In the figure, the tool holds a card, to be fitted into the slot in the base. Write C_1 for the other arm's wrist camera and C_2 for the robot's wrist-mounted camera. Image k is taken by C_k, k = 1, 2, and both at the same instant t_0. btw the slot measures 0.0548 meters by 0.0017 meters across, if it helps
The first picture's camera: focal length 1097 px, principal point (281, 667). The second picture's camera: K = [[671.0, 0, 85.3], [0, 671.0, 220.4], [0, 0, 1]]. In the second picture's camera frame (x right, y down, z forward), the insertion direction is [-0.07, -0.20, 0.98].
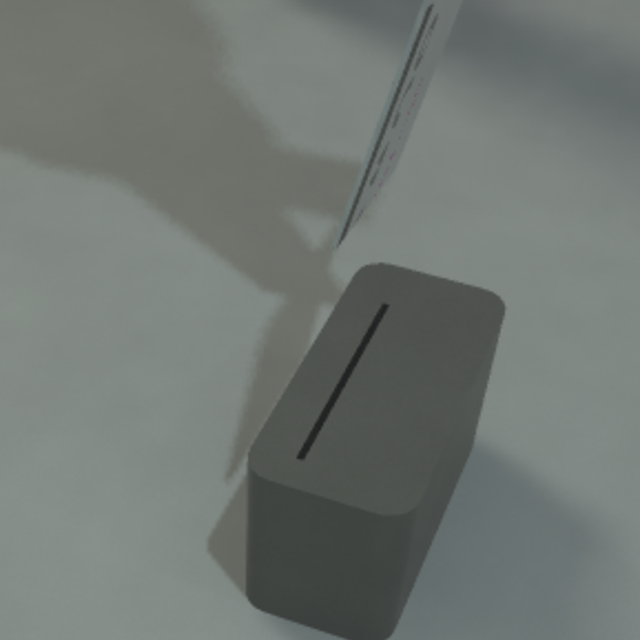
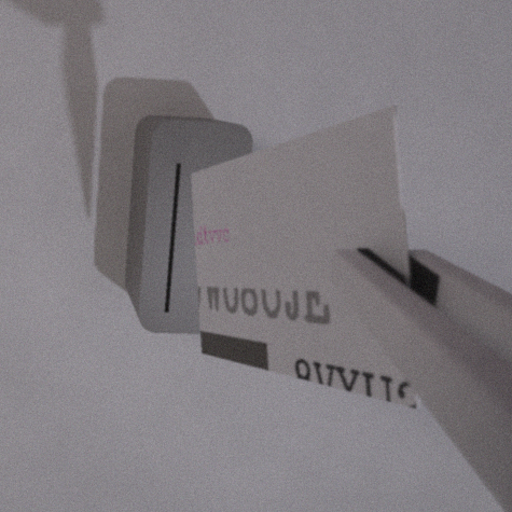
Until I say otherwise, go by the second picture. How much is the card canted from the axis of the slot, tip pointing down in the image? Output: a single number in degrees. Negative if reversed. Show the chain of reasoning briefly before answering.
Tip at (197, 262)
50 mm back along its center line: (292, 259)
If it were straight, that would be at (247, 318)
The difference has a component of 55.2 px up in the image
At about 4.21 px/mm, that's 55.2 / 4.21 = 13.1 mm
Its rear end leans asin(13.1 / 50) = 15° that way, so its tip points down in the image
So: 15

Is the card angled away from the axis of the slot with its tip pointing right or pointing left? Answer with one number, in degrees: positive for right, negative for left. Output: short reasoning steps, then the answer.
Tip at (197, 262)
50 mm back along its center line: (292, 259)
If it were straight, that would be at (247, 318)
The difference has a component of 45.9 px right
At about 4.29 px/mm, that's 45.9 / 4.29 = 10.7 mm
Its rear end leans asin(10.7 / 50) = 12° that way, so its tip points left
So: -12

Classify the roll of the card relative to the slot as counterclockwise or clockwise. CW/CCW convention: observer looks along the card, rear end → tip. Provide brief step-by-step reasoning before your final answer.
Across its tip, its midline runs from (192, 178) to (202, 348)
Matched to the slot, that would run from (196, 178) to (197, 348)
So it's rolled about 3° counterclockwise
So: counterclockwise

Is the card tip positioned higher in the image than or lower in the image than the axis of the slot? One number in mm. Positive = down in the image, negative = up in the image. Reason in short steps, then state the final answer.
Tip at (197, 262), slot at (172, 239)
Gap along the axis ≈ 38.6 mm
Pushed straight in, it lands at (172, 234)
Its miss has a component of 4.7 px up in the image
Scale that way ≈ 2.73 px/mm
Offset = 4.7 / 2.73 = 1.7 mm
So: -1.7
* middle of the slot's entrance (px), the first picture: (345, 376)
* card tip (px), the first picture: (366, 205)
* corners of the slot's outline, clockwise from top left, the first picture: (381, 304), (388, 306), (304, 458), (297, 455)
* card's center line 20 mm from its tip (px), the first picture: (409, 94)
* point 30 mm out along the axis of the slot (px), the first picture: (359, 251)
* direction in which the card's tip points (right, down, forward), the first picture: [-0.32, 0.69, 0.65]
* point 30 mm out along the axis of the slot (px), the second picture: (190, 261)
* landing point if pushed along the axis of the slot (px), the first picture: (348, 371)
